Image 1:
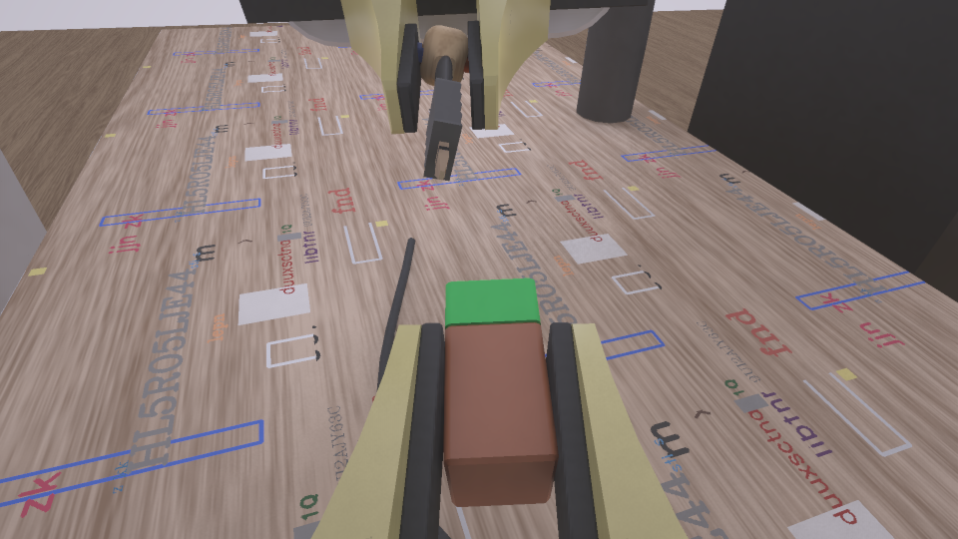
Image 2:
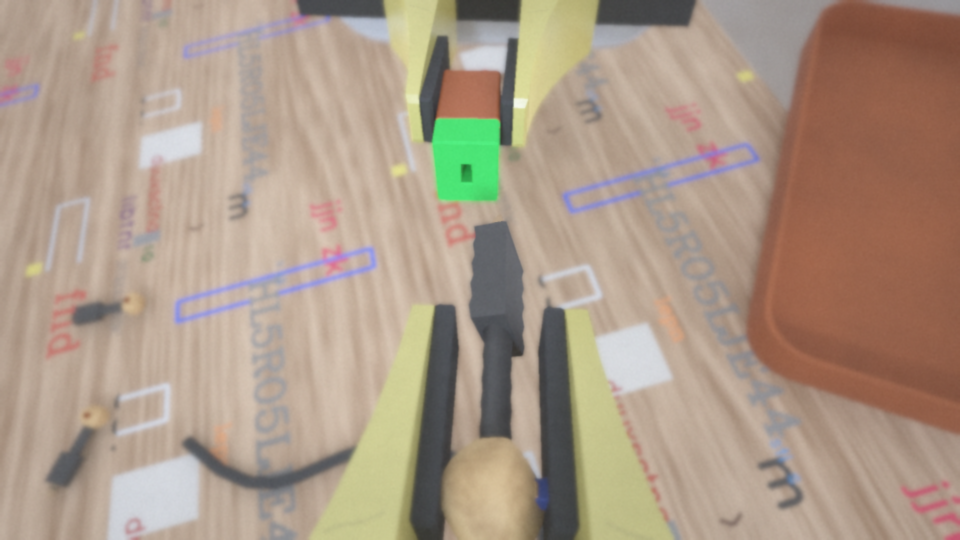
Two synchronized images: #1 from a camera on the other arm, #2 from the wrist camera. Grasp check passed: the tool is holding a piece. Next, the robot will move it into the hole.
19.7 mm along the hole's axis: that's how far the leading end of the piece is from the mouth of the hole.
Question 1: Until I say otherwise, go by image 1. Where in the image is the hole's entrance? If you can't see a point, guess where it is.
(490, 310)
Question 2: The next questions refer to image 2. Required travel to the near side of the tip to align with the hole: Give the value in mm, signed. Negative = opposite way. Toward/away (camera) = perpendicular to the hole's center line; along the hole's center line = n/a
-9.0
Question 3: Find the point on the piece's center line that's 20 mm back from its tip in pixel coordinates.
(498, 337)
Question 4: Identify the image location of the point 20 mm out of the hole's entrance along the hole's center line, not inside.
(458, 257)
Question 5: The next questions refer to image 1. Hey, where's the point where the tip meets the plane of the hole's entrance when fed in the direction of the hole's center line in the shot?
(439, 272)
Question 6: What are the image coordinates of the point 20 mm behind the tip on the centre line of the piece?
(443, 106)
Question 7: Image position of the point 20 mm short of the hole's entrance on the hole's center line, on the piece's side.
(485, 213)
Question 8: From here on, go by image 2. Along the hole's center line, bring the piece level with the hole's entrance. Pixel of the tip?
(502, 135)
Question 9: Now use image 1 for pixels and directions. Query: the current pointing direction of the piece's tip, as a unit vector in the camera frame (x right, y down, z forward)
[0.03, 0.74, -0.67]
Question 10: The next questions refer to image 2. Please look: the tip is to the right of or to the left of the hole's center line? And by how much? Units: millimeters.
right, 6.0 mm
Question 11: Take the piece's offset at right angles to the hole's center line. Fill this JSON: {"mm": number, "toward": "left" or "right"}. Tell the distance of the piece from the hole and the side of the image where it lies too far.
{"mm": 6.0, "toward": "right"}
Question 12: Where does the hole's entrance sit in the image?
(466, 174)
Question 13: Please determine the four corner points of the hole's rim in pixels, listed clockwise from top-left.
(460, 164), (471, 165), (472, 183), (461, 183)
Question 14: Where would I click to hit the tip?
(500, 218)
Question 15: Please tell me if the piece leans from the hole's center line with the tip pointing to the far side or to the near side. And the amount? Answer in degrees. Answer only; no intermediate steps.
near side, 0.6°
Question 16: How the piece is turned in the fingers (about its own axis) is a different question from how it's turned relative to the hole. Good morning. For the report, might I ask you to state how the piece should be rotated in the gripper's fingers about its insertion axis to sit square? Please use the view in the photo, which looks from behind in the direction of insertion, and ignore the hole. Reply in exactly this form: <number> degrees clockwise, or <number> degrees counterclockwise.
14.9 degrees clockwise
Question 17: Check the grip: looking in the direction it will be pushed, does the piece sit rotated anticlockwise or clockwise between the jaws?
It sits rotated anticlockwise between the jaws.
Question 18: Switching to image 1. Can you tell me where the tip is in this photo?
(441, 175)
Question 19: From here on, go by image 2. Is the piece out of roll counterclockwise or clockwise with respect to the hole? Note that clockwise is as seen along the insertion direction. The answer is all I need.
counterclockwise
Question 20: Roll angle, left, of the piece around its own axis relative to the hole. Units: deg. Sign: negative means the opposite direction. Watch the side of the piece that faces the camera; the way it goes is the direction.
14.9
